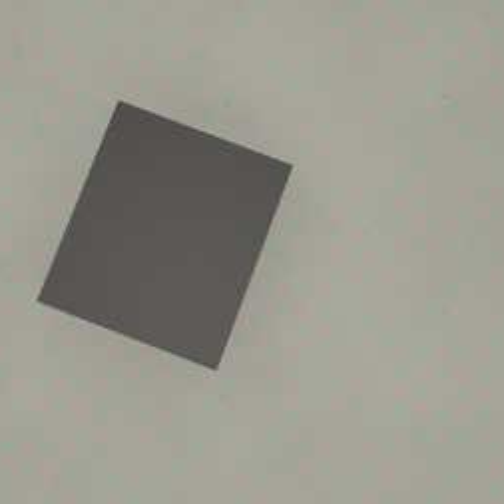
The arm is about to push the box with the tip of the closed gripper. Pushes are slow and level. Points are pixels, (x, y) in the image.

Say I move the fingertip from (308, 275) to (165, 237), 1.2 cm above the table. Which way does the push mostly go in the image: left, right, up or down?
left

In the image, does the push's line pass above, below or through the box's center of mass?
Through it

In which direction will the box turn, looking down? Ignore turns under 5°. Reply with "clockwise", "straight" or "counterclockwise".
straight
